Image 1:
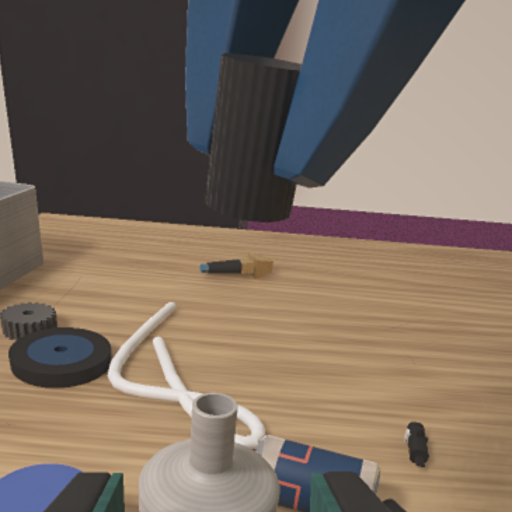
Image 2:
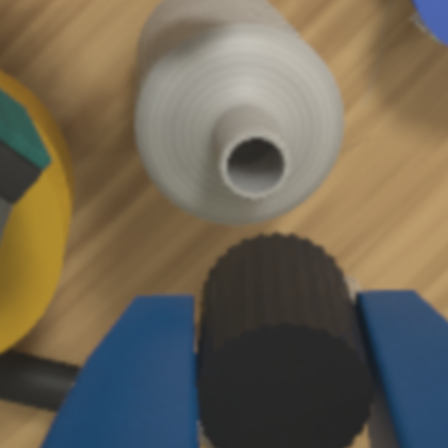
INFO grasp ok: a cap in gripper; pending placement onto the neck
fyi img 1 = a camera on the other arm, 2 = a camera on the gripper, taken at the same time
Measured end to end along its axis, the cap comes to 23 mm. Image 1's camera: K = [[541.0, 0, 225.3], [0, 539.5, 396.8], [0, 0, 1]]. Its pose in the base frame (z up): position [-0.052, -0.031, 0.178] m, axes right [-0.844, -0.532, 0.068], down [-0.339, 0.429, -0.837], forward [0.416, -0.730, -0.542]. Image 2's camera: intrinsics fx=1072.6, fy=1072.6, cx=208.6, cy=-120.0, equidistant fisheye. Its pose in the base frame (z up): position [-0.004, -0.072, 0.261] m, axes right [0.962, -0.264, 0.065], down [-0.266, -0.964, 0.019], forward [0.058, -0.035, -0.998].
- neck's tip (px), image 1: [215, 404]
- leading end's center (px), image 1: [248, 207]
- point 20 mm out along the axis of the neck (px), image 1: [220, 324]
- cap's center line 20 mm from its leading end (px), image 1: [267, 82]
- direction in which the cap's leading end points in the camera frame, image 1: [-0.13, 0.80, 0.59]
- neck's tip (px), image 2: [255, 165]
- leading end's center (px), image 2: [275, 299]
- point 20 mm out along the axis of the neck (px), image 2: [272, 208]
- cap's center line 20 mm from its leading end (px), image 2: [282, 386]
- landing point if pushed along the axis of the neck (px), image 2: [237, 181]
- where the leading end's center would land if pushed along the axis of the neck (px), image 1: [230, 406]
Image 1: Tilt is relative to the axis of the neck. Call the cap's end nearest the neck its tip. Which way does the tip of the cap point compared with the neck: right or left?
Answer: Left
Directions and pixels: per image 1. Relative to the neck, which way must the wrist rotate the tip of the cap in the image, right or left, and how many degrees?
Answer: Right, 4 degrees
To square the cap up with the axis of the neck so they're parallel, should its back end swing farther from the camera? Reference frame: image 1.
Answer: yes
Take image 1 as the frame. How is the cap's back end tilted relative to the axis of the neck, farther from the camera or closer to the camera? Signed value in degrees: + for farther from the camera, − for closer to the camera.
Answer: -3
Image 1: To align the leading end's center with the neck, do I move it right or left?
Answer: left
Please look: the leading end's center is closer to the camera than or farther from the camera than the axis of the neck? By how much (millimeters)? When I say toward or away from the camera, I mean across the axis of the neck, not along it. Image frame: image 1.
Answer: closer, 0.2 mm
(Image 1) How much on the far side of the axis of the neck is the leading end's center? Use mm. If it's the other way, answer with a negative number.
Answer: -0.2
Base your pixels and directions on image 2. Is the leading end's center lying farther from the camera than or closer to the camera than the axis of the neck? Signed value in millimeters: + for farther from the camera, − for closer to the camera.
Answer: 1.4
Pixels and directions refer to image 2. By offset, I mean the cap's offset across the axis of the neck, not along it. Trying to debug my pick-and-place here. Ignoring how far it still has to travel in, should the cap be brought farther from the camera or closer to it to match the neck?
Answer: Closer
